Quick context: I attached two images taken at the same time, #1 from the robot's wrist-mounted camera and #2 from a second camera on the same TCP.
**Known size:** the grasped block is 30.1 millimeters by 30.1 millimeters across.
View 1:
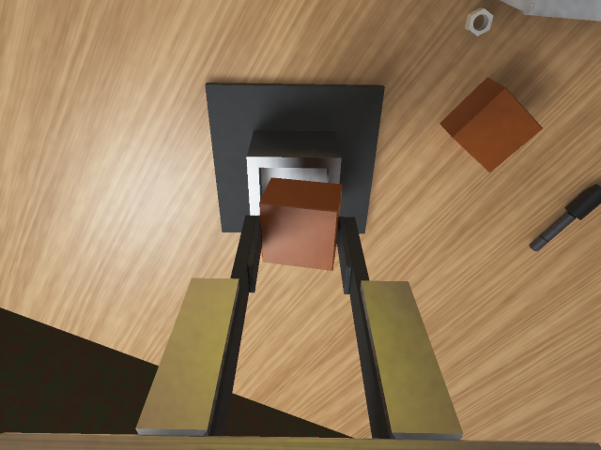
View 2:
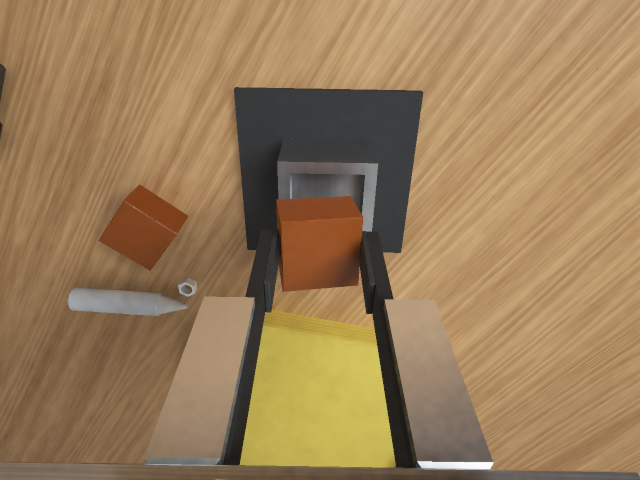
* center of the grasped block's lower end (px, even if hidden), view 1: [305, 210]
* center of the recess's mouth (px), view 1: [293, 198]
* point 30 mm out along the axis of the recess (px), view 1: [293, 234]
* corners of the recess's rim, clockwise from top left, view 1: [258, 167], [329, 168], [325, 226], [261, 226]
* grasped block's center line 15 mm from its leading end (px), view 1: [300, 230]
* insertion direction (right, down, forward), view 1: [0.00, -0.55, 0.83]
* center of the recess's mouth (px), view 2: [326, 208]
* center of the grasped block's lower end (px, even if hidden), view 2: [313, 230]
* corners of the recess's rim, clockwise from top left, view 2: [289, 173], [365, 174], [360, 239], [291, 238]
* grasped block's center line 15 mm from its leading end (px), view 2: [319, 248]
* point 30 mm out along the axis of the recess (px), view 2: [326, 242]
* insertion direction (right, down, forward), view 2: [0.02, -0.51, 0.86]
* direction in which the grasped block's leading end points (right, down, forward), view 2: [-0.16, -0.47, 0.87]
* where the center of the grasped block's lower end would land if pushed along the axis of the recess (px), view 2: [314, 214]
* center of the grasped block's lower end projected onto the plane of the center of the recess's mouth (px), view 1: [305, 193]
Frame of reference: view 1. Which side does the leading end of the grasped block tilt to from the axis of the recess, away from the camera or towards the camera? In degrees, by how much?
2° towards
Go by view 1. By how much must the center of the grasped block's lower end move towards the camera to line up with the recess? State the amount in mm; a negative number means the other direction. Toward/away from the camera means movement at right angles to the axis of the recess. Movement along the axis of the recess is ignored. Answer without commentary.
-3
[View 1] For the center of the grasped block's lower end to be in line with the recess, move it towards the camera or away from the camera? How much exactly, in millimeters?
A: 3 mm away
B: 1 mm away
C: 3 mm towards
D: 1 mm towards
A
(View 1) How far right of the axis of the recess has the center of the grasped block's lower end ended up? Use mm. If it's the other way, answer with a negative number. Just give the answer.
5
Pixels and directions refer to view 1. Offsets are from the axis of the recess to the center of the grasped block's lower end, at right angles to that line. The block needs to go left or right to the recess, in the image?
Left
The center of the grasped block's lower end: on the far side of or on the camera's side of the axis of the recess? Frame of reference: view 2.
far side
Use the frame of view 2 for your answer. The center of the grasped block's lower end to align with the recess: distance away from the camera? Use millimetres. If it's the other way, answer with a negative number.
-3
